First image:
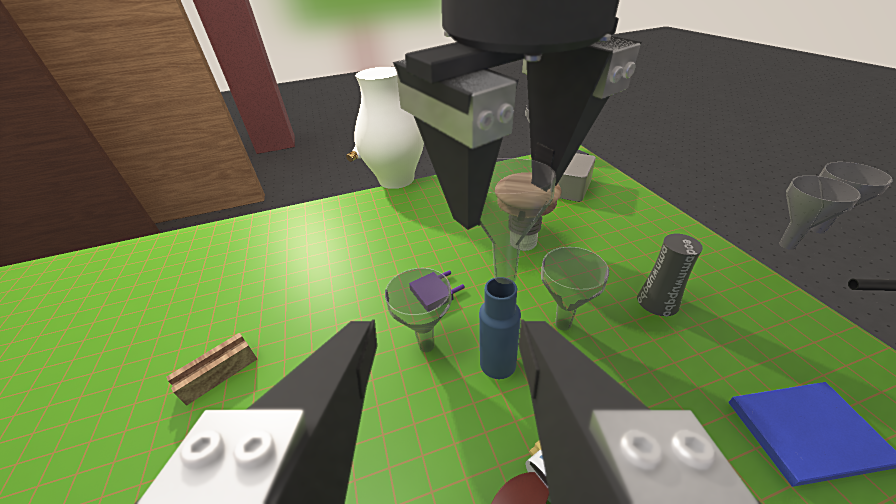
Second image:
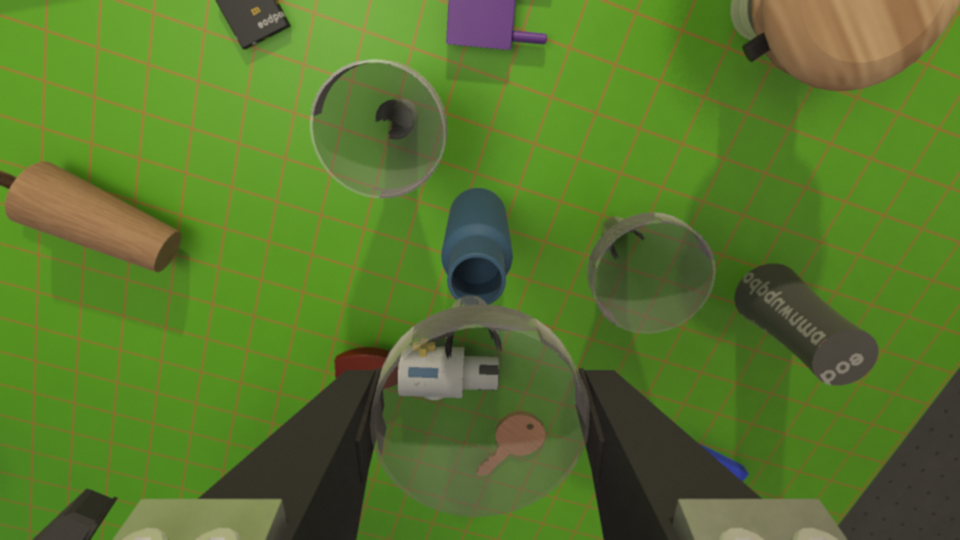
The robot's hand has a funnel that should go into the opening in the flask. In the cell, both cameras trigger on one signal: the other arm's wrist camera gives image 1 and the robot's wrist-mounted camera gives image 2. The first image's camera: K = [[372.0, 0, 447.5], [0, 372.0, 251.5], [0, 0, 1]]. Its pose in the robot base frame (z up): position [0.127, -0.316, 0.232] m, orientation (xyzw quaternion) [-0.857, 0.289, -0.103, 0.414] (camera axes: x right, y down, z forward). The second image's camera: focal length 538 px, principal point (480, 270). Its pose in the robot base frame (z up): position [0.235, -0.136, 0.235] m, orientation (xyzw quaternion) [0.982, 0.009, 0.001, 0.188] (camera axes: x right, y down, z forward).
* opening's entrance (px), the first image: (500, 287)
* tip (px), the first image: (505, 277)
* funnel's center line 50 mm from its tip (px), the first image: (507, 194)
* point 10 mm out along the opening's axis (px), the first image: (501, 275)
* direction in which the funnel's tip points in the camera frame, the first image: [0.07, 0.83, 0.55]
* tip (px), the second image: (469, 313)
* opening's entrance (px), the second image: (476, 281)
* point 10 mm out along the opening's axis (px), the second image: (476, 293)
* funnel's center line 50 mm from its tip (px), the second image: (478, 399)
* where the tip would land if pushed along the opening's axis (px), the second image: (470, 295)
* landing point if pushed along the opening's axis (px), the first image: (504, 294)
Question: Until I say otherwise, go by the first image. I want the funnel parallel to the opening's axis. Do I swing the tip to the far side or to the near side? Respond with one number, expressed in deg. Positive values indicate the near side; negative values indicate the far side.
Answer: -6
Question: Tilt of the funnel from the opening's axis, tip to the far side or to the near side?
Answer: near side
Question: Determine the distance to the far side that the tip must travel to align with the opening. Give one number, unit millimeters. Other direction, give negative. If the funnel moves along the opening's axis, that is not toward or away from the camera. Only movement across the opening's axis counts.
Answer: +5.0
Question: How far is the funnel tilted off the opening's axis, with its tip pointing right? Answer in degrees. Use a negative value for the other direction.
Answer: +1
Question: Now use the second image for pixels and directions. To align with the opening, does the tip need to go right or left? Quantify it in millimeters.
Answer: right, 1.7 mm
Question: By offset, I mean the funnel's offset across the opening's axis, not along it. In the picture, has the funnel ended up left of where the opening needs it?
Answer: Yes
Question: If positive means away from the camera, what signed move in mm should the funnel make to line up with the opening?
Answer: -5.2 mm
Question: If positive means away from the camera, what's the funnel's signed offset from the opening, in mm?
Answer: +5.2 mm
